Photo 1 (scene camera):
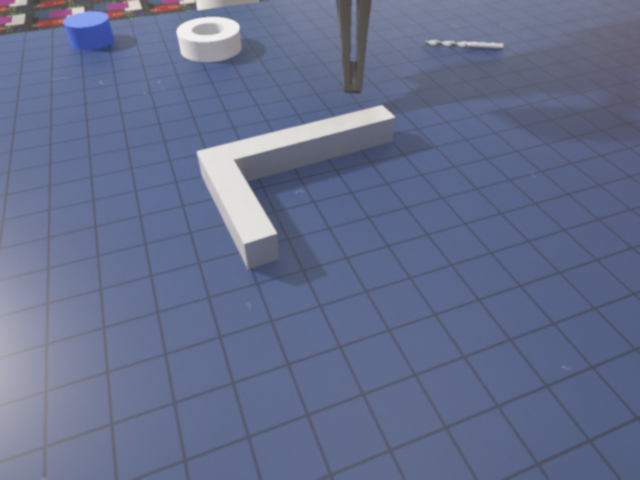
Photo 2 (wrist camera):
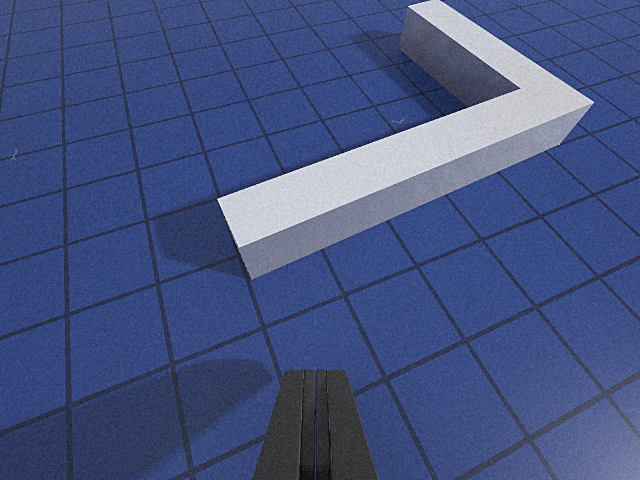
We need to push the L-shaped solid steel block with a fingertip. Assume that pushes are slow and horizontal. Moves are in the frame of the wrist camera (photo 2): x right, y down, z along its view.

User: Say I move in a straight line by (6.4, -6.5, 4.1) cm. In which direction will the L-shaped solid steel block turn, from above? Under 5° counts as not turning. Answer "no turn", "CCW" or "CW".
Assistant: no turn
